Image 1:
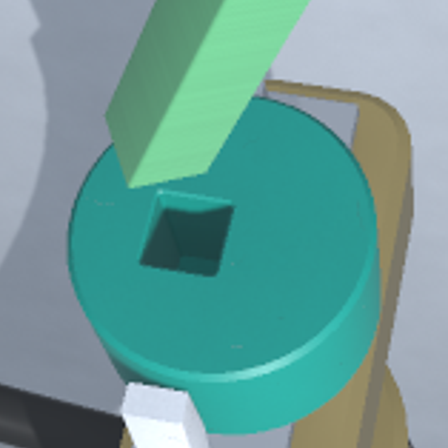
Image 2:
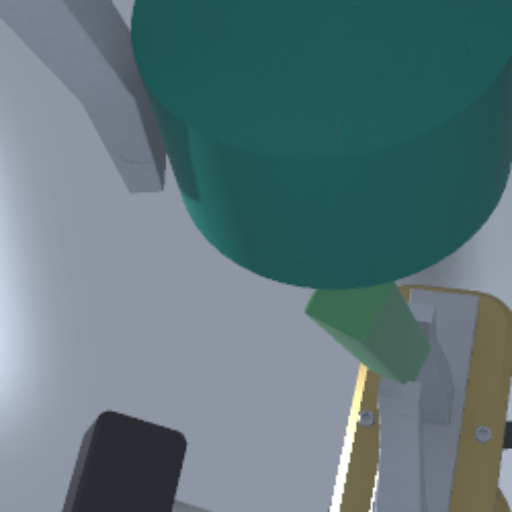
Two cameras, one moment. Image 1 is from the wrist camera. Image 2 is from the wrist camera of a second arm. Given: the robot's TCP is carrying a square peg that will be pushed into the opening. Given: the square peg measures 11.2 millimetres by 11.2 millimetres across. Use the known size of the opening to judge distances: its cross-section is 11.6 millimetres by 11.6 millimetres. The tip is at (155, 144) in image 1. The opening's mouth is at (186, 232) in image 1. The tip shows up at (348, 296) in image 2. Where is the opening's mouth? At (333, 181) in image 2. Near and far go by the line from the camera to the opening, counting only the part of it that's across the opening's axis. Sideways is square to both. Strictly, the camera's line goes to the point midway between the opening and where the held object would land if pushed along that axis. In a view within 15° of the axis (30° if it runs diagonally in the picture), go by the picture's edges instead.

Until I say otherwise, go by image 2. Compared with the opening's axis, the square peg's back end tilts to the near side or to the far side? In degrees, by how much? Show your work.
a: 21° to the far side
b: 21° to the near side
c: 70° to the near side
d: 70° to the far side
Tip at (348, 296)
50 mm back along its center line: (384, 339)
If it were straight, that would be at (368, 429)
The difference has a component of 77.9 px to the far side
At about 4.4 px/mm, that's 77.9 / 4.4 = 17.7 mm
Its back end leans asin(17.7 / 50) = 21° that way, so its tip points to the near side
Final answer: a

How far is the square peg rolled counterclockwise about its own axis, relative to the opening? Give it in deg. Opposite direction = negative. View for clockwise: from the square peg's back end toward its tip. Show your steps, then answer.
Across its tip, its midline runs from (334, 324) to (363, 268)
Matched to the opening, that would run from (351, 327) to (346, 265)
So it's rolled about 32° counterclockwise
Final answer: +32

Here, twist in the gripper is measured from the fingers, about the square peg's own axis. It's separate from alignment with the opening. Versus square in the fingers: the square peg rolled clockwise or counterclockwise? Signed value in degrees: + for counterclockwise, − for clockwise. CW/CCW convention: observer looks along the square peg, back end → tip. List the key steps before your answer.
Across its tip, its midline runs from (334, 324) to (363, 268)
Square in the fingers, that would run from (344, 327) to (353, 265)
So it's rolled about 20° counterclockwise
Final answer: +20

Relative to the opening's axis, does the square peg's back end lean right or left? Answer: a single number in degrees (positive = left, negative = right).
-7
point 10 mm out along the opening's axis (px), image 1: (176, 204)
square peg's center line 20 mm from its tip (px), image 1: (192, 72)
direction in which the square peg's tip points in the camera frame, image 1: [-0.34, 0.49, 0.80]
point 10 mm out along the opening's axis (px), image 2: (339, 223)
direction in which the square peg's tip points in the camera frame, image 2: [-0.15, -0.17, -0.97]
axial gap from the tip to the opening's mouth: 29.8 mm
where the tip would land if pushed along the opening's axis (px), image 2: (332, 181)
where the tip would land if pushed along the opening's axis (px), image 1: (185, 233)

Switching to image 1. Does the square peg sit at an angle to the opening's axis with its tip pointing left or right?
left

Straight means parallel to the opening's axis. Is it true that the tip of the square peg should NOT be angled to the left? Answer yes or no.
yes
